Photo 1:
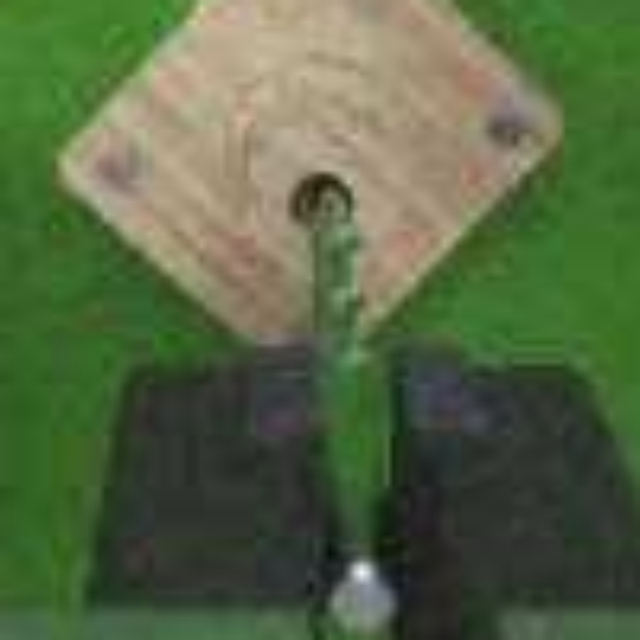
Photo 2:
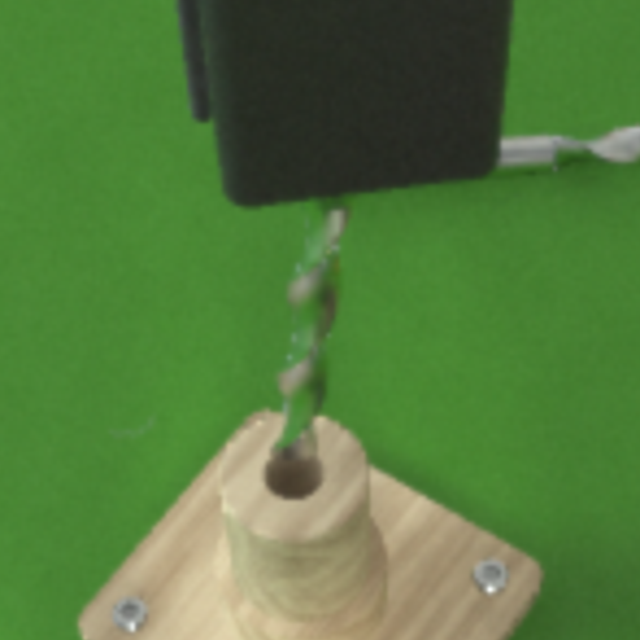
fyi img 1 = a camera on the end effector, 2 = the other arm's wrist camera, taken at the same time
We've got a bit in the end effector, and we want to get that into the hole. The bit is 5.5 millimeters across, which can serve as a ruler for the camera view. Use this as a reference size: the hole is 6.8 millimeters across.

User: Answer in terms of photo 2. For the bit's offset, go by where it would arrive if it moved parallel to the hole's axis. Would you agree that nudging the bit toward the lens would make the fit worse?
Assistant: No

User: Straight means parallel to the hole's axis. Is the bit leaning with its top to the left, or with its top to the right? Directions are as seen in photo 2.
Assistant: Top to the right

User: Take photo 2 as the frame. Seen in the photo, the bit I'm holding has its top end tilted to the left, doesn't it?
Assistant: No

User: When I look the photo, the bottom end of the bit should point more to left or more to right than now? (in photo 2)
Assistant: right
